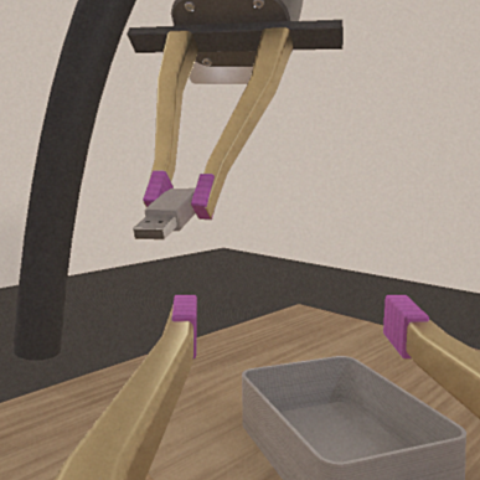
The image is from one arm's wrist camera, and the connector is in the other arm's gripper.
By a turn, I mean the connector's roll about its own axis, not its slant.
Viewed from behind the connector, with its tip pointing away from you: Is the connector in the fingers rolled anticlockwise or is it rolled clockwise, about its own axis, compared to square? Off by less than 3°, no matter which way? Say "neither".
clockwise
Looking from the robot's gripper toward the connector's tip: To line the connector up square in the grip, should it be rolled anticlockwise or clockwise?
anticlockwise
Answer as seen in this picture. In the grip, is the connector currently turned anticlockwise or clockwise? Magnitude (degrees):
5° anticlockwise
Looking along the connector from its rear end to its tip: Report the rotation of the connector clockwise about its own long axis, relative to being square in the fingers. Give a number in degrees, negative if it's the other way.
+5
